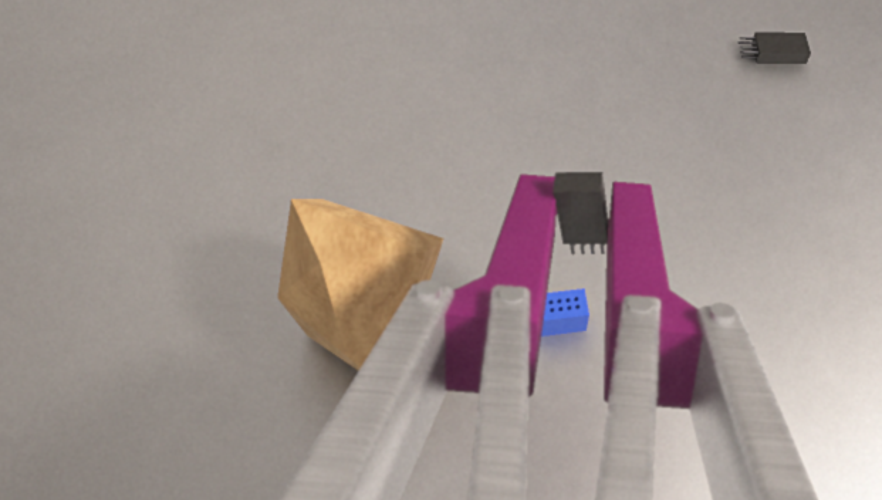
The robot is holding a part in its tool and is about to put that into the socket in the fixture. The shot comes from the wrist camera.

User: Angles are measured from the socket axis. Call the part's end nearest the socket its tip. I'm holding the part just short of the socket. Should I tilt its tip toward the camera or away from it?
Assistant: Away from the camera.
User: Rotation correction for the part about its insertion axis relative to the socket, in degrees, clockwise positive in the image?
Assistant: -13.4
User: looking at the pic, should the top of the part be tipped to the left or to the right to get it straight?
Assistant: right
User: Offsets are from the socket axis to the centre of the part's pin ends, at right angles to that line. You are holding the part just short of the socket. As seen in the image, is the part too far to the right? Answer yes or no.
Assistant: Yes
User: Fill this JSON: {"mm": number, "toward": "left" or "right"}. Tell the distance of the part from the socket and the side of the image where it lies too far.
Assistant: {"mm": 4.3, "toward": "right"}
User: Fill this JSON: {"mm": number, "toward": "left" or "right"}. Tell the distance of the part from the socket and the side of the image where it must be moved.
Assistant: {"mm": 4.3, "toward": "left"}
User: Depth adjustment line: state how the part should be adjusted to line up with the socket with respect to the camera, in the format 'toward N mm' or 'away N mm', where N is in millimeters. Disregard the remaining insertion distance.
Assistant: away 1.3 mm
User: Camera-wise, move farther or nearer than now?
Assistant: Farther
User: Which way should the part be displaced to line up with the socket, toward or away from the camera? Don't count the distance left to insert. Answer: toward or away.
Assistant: away
